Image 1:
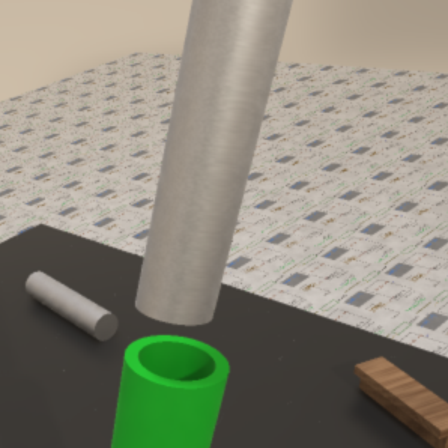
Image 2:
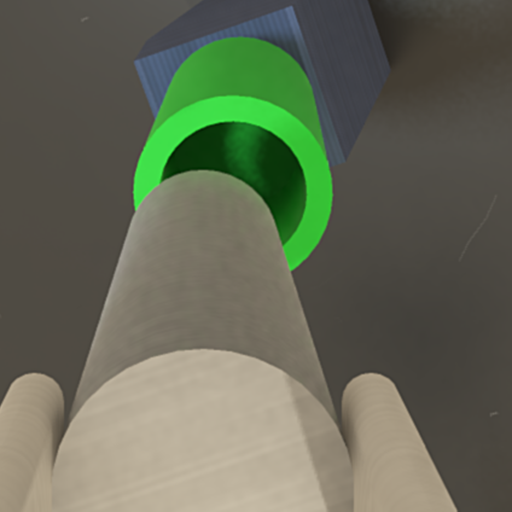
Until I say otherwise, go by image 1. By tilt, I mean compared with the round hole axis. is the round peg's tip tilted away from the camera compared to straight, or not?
no
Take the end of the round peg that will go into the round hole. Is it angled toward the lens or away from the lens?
Toward the lens
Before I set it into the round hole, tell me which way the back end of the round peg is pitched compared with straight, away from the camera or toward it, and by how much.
Away from the camera by 6°
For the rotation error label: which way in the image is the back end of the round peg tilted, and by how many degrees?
Right, 2°
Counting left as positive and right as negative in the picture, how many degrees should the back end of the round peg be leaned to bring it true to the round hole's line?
2°
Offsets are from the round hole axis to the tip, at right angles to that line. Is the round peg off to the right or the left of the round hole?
It's off to the left.
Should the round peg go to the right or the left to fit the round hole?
It should go to the right.
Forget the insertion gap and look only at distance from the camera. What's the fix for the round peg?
Move it away from the camera.
